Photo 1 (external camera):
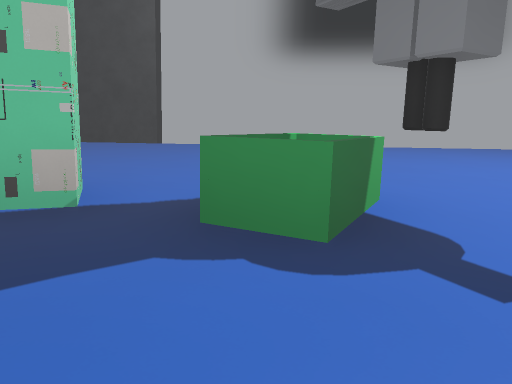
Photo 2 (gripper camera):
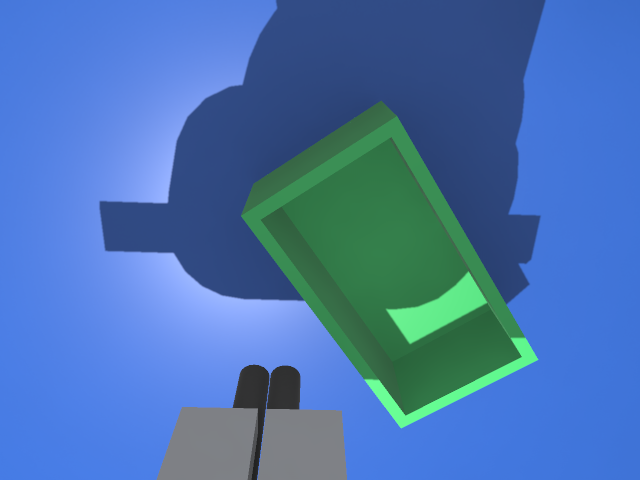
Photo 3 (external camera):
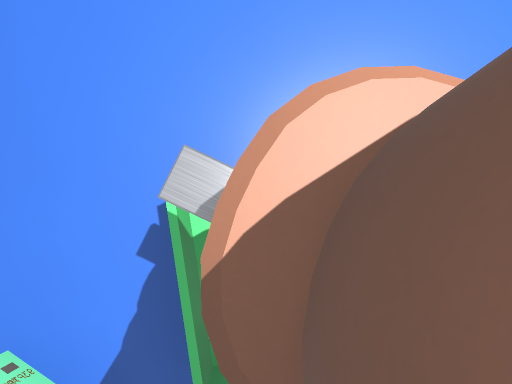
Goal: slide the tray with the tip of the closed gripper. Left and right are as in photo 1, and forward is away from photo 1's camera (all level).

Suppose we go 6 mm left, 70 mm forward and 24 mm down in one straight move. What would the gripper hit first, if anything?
The tray
